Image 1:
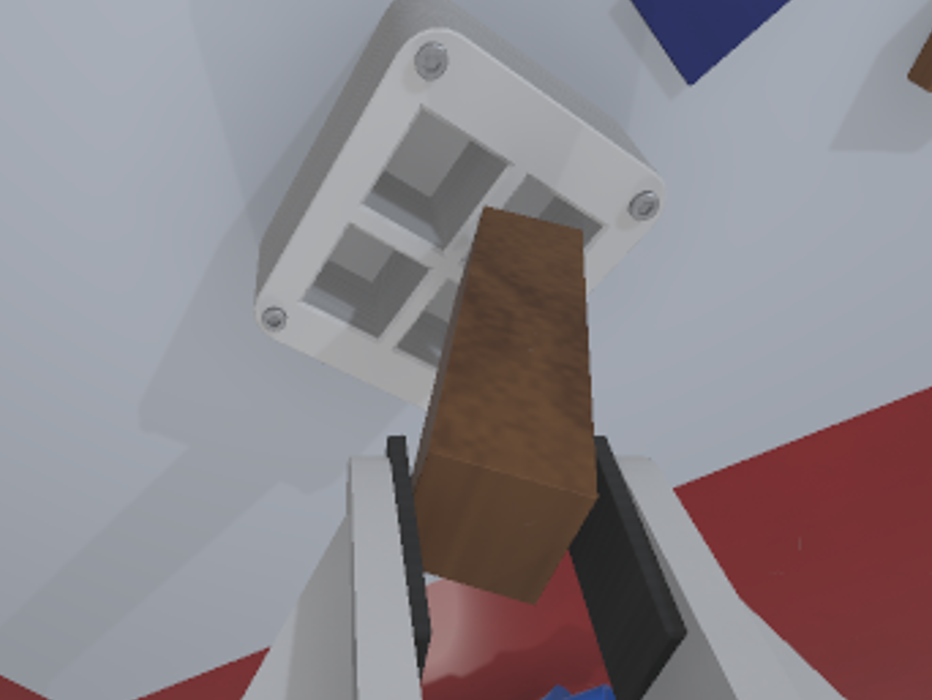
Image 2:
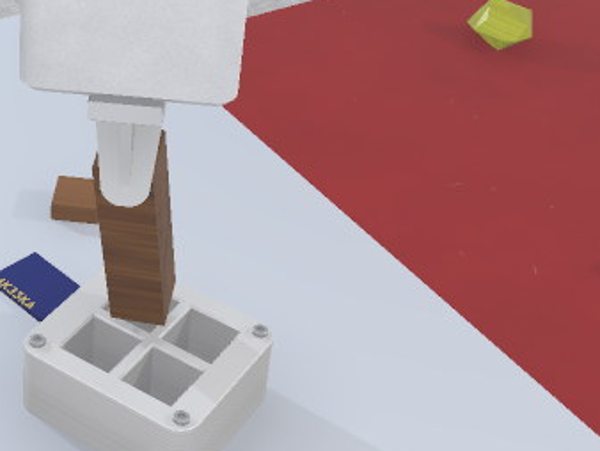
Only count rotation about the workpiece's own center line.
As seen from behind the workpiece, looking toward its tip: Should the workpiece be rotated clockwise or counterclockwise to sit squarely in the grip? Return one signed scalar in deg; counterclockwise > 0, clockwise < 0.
8.8

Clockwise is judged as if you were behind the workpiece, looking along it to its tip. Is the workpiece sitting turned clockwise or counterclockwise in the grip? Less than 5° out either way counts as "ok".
Clockwise

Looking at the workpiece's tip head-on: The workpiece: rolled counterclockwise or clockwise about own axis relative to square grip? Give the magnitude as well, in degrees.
8.8° counterclockwise

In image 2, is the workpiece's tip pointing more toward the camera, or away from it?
Away
